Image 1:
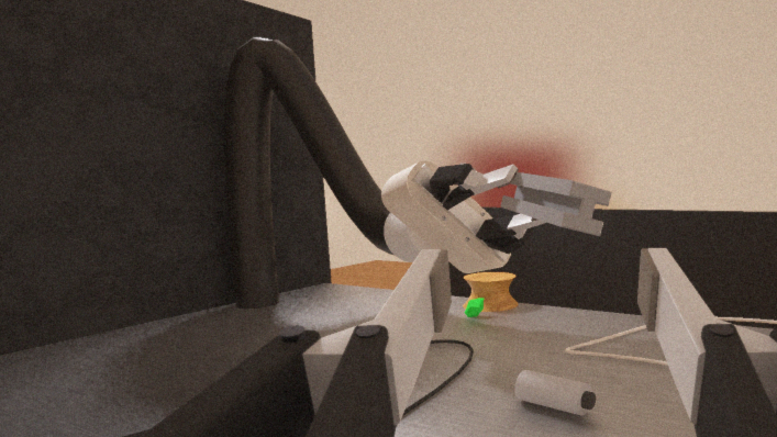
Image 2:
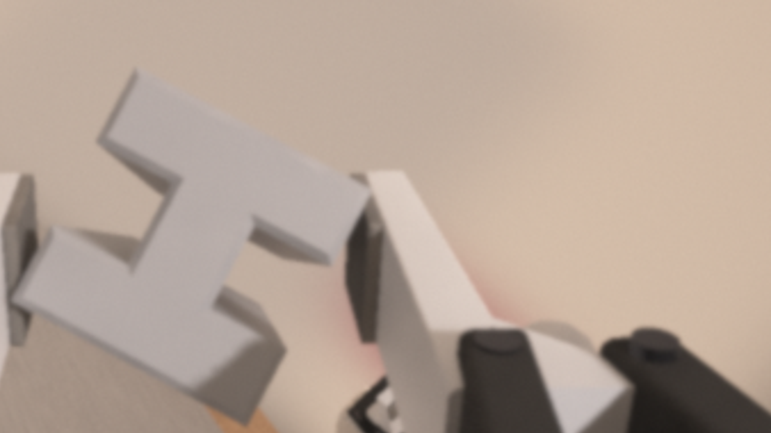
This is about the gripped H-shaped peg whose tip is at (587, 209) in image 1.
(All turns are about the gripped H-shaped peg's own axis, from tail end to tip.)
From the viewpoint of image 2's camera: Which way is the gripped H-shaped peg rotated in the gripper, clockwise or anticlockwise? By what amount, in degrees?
Clockwise, 28.2 degrees
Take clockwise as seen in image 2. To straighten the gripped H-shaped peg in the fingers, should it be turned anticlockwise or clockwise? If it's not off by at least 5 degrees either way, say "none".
Anticlockwise
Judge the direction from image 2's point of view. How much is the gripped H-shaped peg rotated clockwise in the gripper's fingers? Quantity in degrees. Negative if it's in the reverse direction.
+28.2
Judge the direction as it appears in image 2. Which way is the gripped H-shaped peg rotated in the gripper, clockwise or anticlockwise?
Clockwise
